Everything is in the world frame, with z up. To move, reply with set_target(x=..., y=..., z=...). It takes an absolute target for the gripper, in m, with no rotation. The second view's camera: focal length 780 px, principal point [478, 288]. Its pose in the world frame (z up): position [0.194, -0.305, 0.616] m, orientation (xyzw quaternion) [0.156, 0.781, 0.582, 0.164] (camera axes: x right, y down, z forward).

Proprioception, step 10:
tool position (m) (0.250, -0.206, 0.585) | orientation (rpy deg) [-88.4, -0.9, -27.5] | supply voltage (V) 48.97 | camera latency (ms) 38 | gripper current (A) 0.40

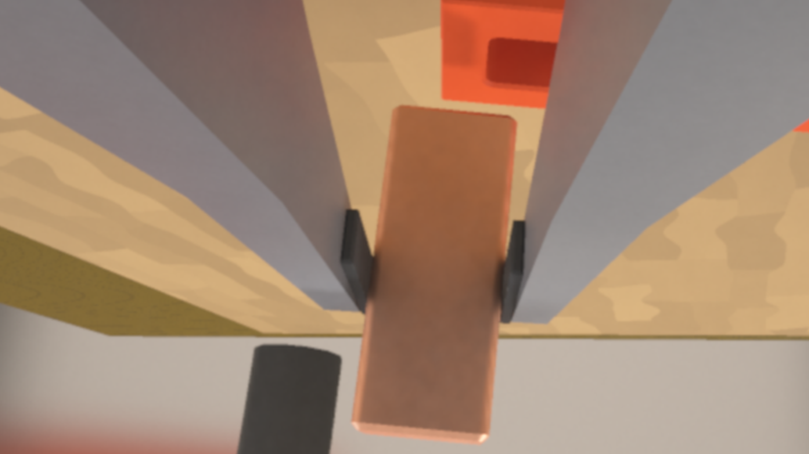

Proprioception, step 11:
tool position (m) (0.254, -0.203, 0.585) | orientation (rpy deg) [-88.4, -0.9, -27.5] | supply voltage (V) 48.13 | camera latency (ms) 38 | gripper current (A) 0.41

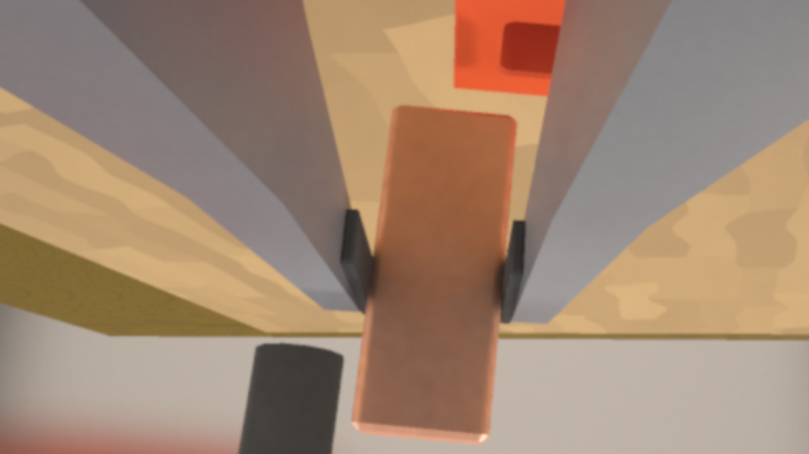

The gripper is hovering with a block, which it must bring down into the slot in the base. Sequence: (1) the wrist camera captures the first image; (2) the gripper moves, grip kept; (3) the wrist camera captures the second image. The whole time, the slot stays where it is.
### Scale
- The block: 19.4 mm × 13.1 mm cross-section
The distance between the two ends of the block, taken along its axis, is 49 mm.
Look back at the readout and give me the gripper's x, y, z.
(0.254, -0.203, 0.585)
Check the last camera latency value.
38 ms
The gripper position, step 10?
(0.250, -0.206, 0.585)
